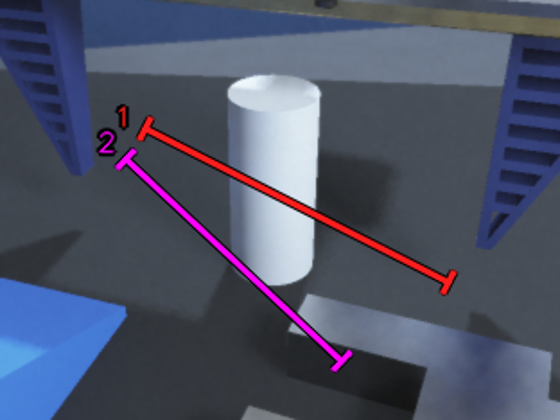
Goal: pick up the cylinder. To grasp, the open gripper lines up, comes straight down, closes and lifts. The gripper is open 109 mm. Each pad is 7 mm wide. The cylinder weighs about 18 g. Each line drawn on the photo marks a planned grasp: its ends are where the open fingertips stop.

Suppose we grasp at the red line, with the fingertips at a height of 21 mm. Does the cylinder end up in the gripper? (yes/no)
yes
